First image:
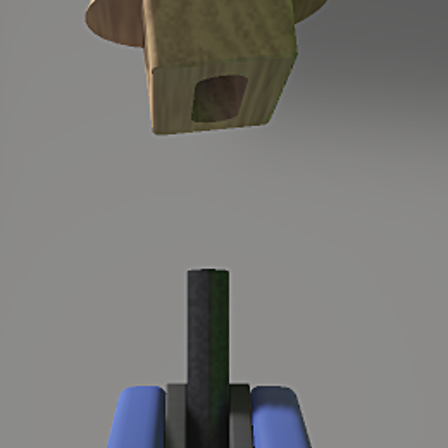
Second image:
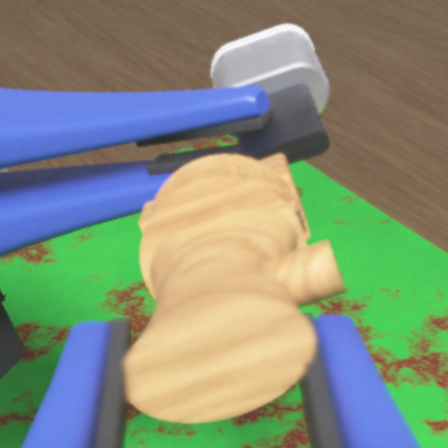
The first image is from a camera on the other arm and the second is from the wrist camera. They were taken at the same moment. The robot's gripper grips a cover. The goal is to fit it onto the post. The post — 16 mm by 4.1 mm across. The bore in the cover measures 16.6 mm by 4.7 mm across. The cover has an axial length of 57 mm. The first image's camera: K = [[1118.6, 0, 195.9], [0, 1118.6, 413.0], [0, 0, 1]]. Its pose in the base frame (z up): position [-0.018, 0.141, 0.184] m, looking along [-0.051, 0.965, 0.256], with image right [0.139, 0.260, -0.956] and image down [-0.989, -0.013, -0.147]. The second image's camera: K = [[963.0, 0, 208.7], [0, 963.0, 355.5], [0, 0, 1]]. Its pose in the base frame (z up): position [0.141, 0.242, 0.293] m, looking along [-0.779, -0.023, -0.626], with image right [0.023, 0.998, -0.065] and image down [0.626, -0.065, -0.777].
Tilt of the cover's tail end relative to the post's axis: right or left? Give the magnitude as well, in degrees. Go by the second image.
left, 1.5°

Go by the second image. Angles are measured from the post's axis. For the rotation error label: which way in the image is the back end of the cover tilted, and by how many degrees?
Left, 1.5°

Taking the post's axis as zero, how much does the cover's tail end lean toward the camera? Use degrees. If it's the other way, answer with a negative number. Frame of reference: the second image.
6.2

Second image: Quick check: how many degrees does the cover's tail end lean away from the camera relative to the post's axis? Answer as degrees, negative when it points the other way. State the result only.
-6.2

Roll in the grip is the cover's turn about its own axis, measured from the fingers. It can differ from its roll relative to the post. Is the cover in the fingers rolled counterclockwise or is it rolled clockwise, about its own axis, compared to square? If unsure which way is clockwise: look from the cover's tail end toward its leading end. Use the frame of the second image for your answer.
counterclockwise

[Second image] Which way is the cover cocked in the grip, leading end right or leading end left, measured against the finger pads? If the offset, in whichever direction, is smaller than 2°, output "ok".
right

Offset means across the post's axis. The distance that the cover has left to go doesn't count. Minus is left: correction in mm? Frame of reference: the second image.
11 mm

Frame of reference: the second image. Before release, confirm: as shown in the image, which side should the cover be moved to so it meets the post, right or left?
Right

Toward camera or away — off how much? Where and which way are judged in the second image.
3 mm away from the camera.

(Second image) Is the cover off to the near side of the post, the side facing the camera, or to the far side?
far

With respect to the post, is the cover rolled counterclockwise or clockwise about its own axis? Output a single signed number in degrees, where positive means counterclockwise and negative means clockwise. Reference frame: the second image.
2.1

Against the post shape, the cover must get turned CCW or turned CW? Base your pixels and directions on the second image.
CW
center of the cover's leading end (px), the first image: [217, 100]
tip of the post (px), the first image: [207, 278]
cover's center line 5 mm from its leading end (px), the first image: [212, 47]
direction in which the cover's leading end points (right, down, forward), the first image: [0.11, 0.99, 0.02]
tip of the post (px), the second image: [284, 154]
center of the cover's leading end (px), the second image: [225, 213]
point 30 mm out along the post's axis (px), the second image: [301, 221]
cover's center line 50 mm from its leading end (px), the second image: [218, 336]
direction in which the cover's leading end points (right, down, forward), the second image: [0.03, -0.42, 0.91]
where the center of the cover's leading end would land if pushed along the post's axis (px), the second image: [223, 180]
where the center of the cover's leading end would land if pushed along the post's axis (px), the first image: [217, 264]

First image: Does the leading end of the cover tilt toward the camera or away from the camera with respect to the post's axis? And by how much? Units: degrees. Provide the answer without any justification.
away, 0.6°
